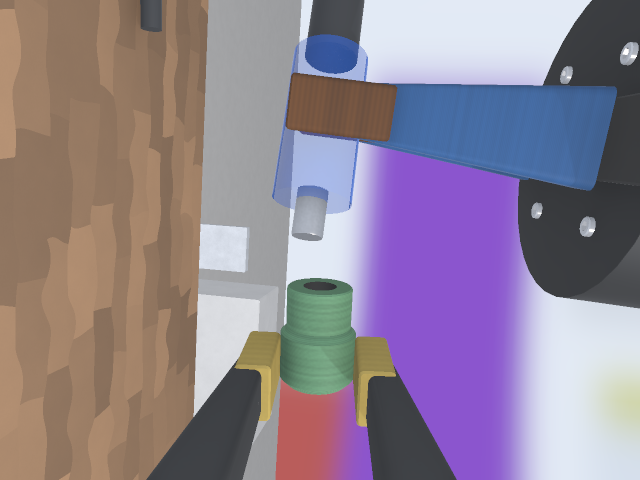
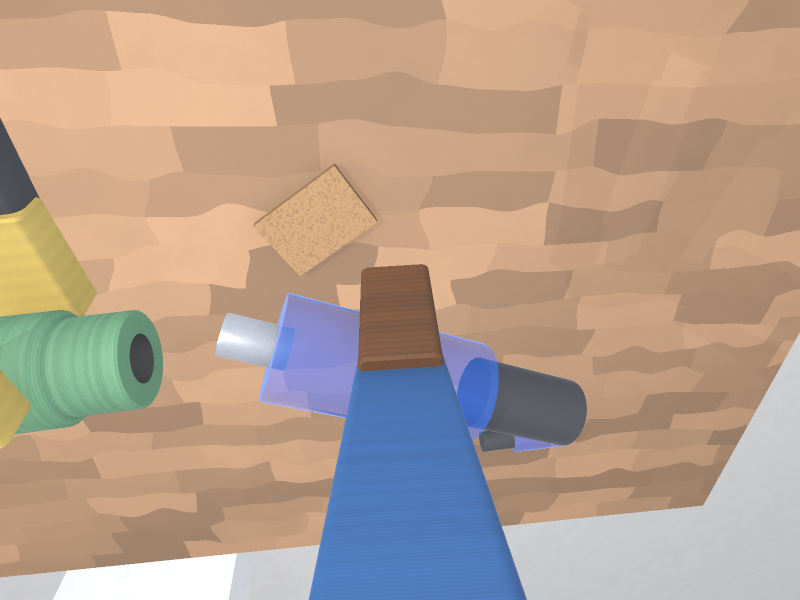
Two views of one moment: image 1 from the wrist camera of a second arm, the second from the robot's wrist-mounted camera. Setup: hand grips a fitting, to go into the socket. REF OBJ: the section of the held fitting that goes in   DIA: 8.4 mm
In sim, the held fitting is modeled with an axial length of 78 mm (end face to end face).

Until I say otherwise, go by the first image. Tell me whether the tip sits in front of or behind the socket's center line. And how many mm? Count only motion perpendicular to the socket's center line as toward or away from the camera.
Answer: 0 mm
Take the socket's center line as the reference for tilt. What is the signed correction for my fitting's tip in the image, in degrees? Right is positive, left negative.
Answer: 5°
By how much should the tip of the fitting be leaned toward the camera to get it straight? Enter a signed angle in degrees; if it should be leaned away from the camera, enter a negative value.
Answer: -24°
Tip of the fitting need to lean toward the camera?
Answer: No
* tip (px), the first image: (306, 237)
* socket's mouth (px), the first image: (320, 286)
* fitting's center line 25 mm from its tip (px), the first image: (318, 149)
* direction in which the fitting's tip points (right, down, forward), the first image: [-0.13, 0.97, -0.23]
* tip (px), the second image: (221, 334)
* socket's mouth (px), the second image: (142, 358)
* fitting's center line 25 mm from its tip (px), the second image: (348, 363)
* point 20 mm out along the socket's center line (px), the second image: (255, 344)
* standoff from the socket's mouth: 13 mm
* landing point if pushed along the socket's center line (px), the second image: (148, 342)
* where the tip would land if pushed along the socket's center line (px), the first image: (305, 285)
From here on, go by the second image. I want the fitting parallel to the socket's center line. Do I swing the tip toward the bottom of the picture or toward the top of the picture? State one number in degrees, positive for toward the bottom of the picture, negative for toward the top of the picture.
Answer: 21
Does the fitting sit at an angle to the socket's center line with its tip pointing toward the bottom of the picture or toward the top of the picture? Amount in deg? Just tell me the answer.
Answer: 21 degrees up
